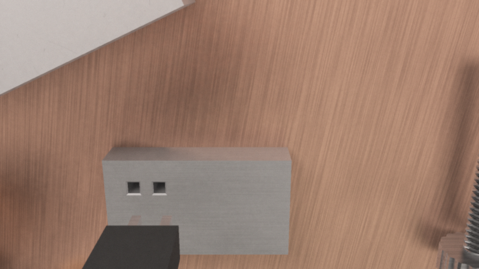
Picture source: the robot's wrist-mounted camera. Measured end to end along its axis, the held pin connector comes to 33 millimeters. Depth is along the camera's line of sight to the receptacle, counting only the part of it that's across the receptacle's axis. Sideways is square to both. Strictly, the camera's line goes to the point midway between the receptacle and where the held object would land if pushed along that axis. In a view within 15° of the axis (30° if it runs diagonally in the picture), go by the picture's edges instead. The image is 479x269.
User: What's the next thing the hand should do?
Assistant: Shift the held pin connector 5.0 mm left and 4.1 mm farther from the camera. Then slide it straight in.
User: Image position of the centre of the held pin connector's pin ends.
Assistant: (152,219)
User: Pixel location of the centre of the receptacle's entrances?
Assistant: (146,188)
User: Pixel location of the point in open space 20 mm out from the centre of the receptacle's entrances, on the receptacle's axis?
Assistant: (131,218)
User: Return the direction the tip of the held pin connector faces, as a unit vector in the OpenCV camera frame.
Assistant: [0.00, -0.30, 0.95]
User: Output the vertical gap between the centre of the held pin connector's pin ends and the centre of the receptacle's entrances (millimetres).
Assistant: 23.6 mm
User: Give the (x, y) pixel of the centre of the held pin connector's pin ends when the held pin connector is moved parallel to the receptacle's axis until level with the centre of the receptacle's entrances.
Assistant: (166,183)
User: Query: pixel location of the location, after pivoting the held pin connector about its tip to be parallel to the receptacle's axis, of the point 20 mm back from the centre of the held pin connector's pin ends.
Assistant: (135,262)
